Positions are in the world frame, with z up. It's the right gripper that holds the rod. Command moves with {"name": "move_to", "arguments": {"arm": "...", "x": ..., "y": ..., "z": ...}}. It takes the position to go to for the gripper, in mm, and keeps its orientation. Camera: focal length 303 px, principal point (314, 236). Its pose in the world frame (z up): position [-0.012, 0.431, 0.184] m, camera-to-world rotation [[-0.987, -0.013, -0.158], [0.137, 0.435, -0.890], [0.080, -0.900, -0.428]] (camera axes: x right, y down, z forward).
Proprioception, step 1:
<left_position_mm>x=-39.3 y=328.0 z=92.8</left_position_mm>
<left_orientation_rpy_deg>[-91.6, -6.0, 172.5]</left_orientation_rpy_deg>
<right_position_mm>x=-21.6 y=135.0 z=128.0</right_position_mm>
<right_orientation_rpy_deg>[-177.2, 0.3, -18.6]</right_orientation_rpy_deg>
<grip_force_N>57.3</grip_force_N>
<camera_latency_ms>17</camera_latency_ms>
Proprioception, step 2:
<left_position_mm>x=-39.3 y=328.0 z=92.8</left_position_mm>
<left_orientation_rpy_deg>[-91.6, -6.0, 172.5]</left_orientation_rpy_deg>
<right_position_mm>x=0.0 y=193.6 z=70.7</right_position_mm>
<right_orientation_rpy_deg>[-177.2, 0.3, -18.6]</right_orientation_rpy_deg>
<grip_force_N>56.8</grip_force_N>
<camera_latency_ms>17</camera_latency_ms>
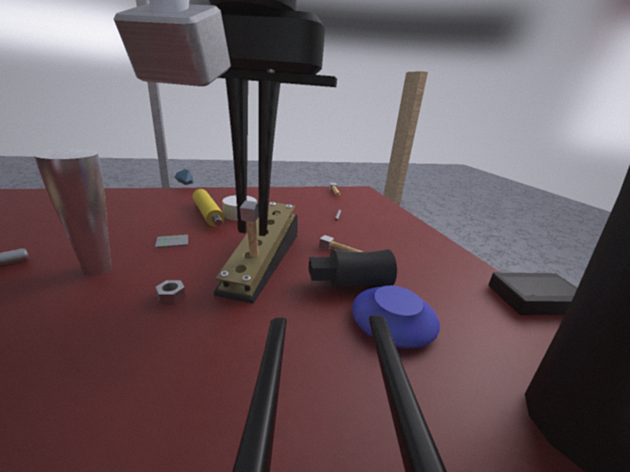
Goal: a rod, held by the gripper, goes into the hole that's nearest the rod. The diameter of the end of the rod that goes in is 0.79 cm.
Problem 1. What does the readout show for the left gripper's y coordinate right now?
328.0
